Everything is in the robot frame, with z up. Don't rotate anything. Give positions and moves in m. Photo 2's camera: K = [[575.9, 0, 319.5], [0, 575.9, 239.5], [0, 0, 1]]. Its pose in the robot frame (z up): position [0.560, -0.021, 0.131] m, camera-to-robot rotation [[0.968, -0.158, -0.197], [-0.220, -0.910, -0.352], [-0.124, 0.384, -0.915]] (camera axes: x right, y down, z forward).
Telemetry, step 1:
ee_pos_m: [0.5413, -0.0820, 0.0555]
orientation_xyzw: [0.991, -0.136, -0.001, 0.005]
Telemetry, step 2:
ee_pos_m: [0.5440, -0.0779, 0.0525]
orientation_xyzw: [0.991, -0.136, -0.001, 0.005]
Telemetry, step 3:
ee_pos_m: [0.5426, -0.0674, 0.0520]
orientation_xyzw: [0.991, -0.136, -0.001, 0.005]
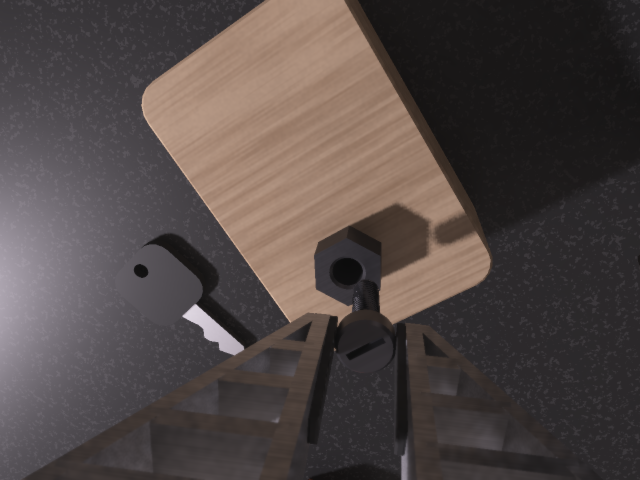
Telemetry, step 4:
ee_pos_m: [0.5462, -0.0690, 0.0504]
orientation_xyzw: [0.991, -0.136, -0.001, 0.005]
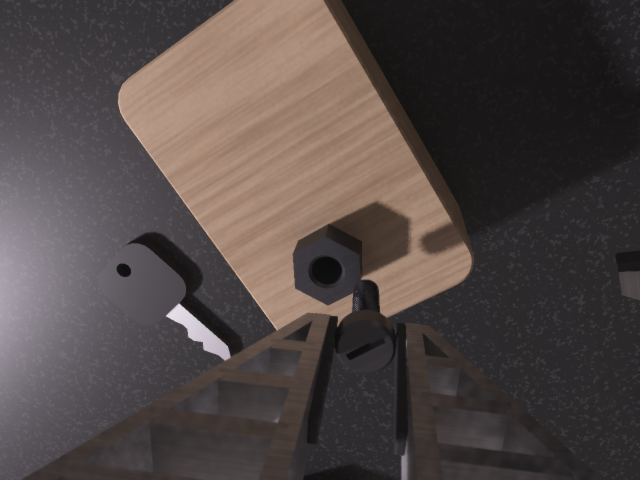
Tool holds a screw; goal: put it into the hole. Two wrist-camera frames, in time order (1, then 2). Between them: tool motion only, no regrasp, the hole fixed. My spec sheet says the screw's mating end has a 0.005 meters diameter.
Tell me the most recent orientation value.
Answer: [0.991, -0.136, -0.001, 0.005]
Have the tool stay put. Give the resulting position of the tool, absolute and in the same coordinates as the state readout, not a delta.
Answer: [0.5462, -0.0690, 0.0504]
